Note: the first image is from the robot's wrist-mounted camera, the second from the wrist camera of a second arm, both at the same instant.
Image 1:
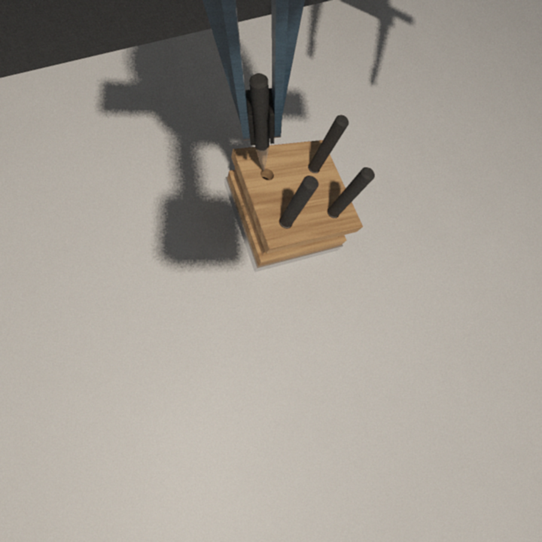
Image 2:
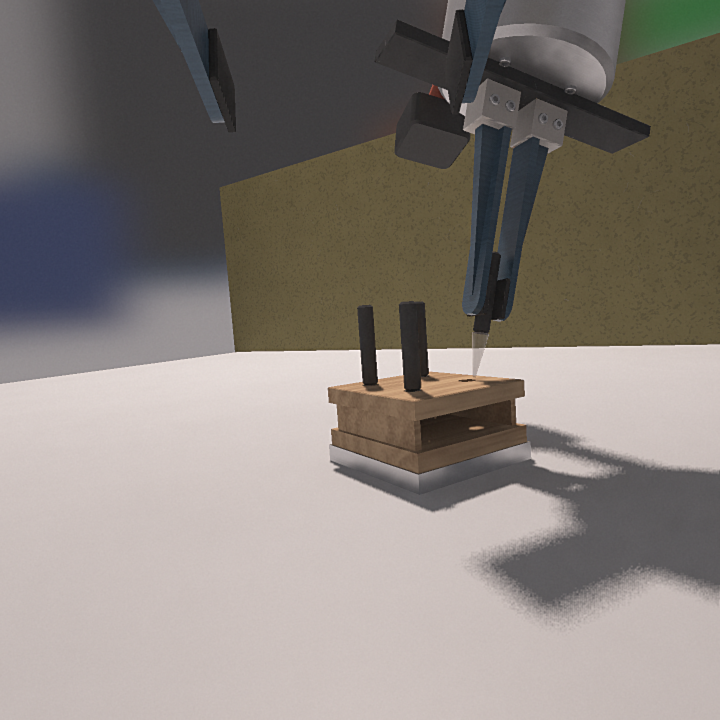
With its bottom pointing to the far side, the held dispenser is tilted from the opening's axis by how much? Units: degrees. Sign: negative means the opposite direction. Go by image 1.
9

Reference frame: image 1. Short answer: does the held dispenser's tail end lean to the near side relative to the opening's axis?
Yes

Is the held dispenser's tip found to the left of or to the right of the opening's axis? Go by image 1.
Left

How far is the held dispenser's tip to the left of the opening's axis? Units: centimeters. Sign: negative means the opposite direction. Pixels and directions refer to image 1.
0.3
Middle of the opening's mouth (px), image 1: (267, 174)
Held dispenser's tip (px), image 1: (263, 169)
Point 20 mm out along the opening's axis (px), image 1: (277, 149)
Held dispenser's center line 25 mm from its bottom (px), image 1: (261, 137)
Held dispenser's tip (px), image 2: (474, 377)
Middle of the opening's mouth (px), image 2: (466, 380)
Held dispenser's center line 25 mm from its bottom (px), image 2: (482, 321)
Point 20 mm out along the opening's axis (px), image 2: (464, 335)
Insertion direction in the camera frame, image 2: [0.07, 0.99, 0.09]
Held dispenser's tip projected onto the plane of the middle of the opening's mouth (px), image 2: (474, 380)
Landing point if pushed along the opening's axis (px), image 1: (262, 170)

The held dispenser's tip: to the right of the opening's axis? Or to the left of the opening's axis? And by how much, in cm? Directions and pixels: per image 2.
0.3 cm right
